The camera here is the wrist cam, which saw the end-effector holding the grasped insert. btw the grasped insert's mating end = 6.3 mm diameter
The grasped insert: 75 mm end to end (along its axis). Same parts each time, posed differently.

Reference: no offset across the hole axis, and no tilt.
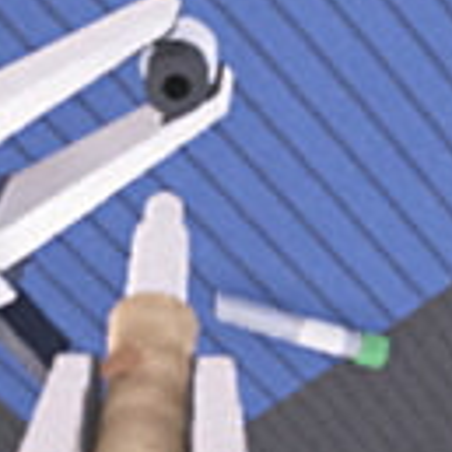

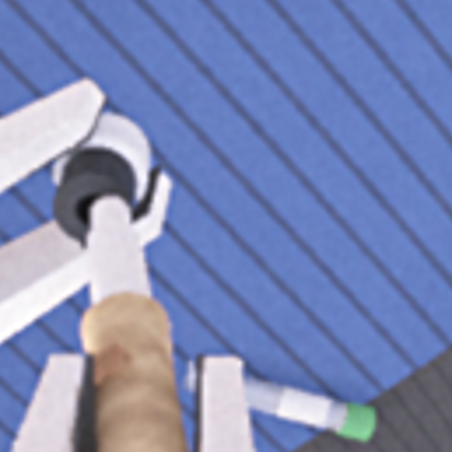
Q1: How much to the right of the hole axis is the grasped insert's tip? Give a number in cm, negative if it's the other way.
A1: +0.31
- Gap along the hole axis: 0.29 cm

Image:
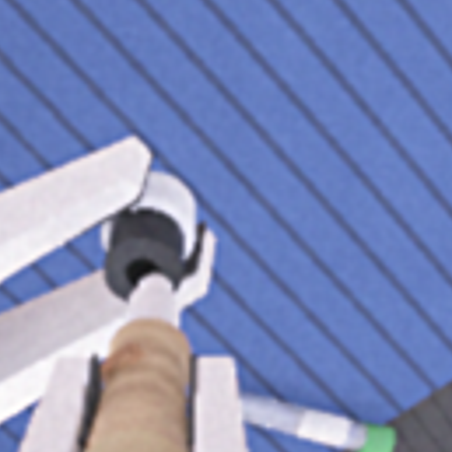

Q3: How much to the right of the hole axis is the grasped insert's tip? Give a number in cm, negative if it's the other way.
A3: +0.27
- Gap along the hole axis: 0.11 cm

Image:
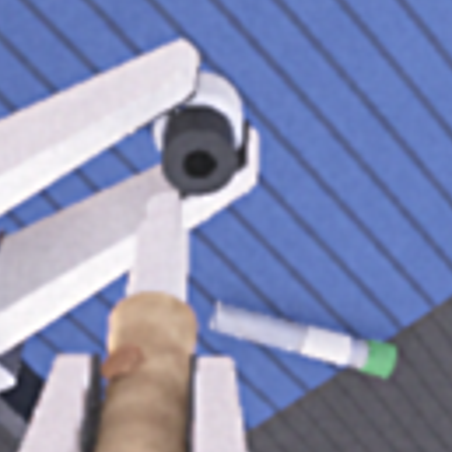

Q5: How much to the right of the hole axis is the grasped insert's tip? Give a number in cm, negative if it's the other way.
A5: -0.63
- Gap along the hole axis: 1.73 cm

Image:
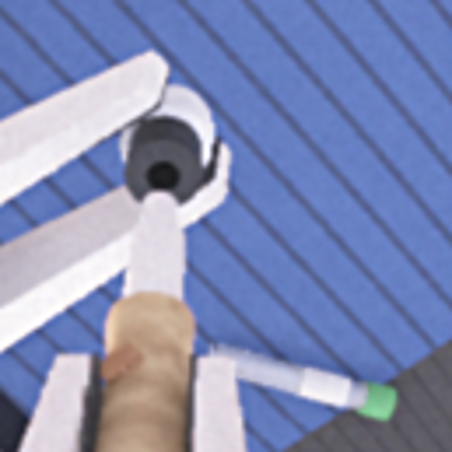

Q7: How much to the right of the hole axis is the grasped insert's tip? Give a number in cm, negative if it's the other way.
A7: -0.01
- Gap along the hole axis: 1.15 cm

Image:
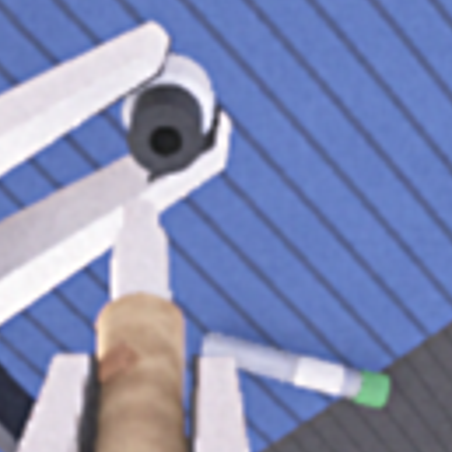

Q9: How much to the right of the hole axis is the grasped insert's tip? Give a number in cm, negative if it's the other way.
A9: -0.36
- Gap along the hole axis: 1.77 cm

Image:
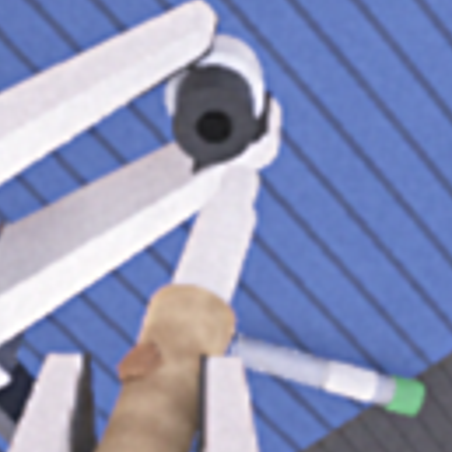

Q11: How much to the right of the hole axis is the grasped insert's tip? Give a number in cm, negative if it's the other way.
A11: +0.44
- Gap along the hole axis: 0.54 cm

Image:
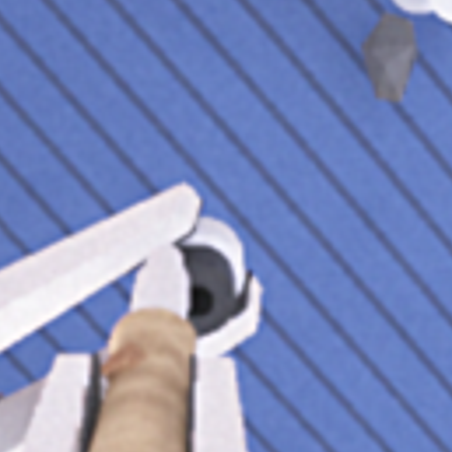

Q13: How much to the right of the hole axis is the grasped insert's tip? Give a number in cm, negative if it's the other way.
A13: -0.64
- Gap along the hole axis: 0.22 cm
